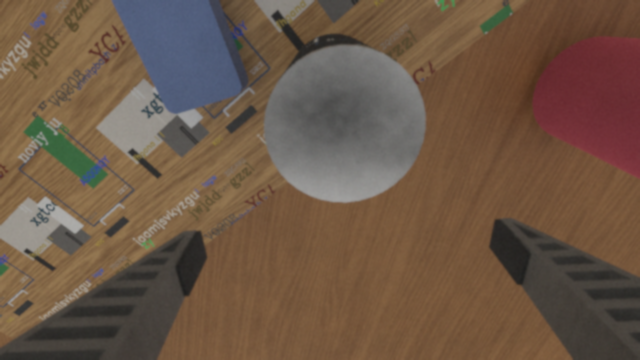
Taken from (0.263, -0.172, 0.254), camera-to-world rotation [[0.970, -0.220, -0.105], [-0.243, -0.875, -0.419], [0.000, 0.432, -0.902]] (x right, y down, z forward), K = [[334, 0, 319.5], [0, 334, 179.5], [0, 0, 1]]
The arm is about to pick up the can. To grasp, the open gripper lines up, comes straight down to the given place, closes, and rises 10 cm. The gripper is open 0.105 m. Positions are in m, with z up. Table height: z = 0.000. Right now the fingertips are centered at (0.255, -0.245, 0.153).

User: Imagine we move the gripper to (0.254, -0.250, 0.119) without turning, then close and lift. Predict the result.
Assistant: It slips out as the fingers close.

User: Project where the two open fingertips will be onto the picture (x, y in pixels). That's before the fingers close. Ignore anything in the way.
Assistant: (229, 210) and (456, 200)
